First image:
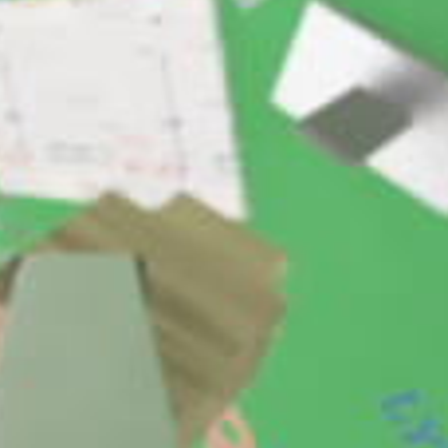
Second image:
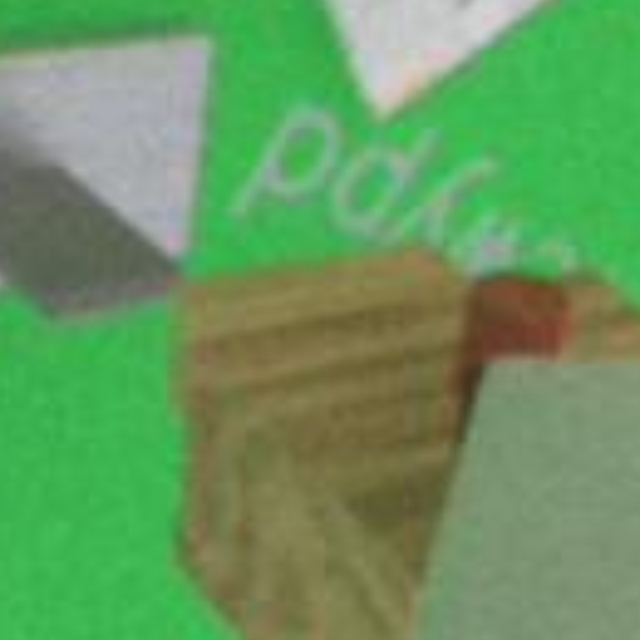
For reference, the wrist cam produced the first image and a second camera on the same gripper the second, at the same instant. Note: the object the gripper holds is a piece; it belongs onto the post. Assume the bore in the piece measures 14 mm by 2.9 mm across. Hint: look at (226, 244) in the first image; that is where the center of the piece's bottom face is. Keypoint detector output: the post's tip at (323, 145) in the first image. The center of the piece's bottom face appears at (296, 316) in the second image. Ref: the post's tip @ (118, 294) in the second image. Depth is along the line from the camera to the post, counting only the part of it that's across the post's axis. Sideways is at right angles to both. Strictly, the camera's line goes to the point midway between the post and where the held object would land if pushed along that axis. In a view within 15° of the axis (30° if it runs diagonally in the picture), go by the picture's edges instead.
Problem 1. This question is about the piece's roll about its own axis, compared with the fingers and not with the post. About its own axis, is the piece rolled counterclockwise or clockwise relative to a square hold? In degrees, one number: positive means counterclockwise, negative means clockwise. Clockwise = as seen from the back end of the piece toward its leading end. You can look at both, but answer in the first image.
-12

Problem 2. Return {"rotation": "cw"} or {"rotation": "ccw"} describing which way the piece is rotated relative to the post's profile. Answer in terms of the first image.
{"rotation": "ccw"}

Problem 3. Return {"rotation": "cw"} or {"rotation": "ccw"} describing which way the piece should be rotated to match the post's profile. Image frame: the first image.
{"rotation": "cw"}

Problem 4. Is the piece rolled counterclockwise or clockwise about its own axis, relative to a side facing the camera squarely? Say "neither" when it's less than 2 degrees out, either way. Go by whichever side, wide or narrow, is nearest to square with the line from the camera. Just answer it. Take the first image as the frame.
Counterclockwise

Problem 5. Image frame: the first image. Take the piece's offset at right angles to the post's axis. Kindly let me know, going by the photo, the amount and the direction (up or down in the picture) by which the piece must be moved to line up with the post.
Up, 4.8 mm

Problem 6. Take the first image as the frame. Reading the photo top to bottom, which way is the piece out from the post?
Toward the bottom

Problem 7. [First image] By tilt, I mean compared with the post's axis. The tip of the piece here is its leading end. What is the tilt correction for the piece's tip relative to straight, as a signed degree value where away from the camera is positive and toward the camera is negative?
-3°

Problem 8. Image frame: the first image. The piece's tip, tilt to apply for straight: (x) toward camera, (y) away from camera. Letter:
x

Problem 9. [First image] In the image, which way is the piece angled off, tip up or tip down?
Tip up

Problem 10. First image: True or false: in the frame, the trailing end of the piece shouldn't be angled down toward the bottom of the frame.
True

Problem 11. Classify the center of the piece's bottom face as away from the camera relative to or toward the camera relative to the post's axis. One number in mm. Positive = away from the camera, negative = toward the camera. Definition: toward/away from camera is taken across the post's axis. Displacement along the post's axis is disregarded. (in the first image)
10.0

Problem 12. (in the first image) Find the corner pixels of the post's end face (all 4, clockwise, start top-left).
(296, 120), (357, 160), (352, 171), (291, 131)

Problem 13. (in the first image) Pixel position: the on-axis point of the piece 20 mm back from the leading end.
(163, 300)

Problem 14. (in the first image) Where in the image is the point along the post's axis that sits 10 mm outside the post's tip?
(294, 164)

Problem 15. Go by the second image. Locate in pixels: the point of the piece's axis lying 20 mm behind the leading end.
(431, 449)

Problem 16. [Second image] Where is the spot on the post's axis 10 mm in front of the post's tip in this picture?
(179, 348)

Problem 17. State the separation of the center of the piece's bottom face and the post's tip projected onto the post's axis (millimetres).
25.0 mm

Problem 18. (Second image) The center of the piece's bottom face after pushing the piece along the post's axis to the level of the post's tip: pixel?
(131, 181)

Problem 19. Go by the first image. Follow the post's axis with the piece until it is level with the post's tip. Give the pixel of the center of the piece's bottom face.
(302, 191)
